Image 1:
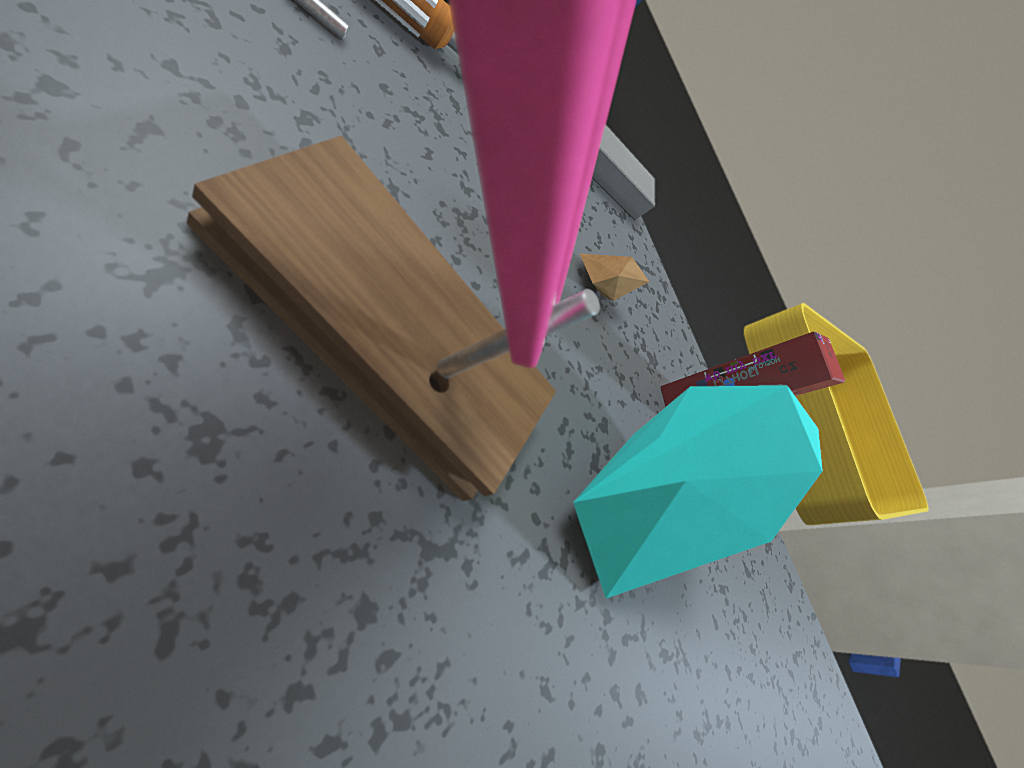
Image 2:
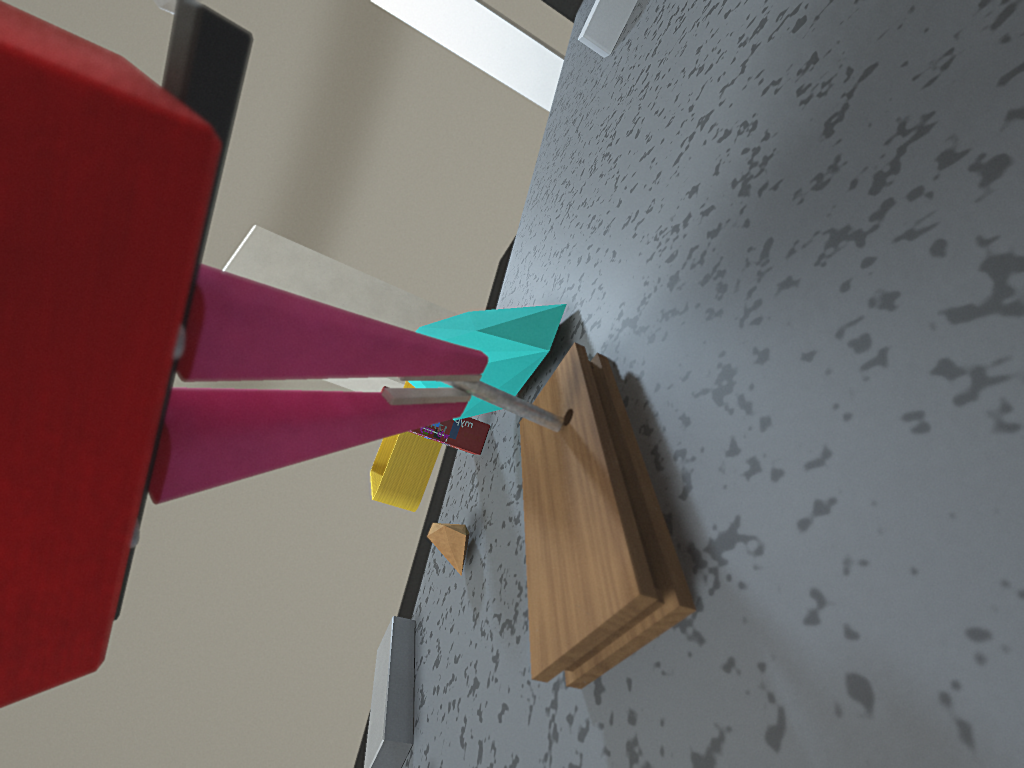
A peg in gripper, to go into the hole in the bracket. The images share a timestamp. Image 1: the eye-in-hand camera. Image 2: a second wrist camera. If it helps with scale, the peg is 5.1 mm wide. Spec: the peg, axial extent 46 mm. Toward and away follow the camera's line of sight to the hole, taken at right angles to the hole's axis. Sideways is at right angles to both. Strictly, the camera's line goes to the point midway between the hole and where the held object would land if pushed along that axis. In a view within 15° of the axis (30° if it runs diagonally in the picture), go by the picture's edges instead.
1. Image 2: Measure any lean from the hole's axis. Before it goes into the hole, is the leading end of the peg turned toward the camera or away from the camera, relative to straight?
toward
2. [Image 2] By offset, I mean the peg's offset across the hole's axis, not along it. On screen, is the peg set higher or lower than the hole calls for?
lower
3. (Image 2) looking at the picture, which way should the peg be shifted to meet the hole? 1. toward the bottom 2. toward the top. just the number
2
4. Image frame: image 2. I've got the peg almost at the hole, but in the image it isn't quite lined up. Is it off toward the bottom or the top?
bottom
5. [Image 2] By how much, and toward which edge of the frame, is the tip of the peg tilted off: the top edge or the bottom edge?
2.3° toward the bottom edge
